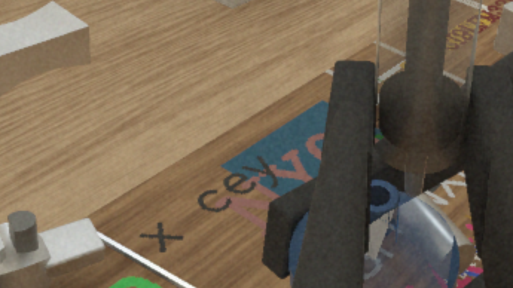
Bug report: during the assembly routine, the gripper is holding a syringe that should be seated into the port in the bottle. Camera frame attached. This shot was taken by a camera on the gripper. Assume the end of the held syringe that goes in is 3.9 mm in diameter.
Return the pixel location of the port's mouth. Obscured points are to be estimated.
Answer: (376, 195)

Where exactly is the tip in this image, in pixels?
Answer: (413, 191)

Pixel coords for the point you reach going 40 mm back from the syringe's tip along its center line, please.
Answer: (428, 18)

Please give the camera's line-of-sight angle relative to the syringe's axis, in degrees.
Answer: 41 degrees

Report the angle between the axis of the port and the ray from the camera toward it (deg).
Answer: 42 degrees

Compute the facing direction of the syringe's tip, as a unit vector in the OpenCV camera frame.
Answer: [-0.02, 0.79, 0.61]

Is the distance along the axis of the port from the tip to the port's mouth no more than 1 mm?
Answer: yes

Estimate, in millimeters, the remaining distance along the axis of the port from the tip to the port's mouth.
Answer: 0.2 mm

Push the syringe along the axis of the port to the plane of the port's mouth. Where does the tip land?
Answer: (413, 191)

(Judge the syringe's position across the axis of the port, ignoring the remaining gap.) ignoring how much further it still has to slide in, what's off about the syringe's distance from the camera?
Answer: it's too far

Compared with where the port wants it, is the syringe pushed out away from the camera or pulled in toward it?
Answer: Pushed out

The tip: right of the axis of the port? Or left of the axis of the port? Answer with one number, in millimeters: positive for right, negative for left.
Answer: 6.6

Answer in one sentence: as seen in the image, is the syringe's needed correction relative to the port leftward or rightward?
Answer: Its needed correction is leftward.
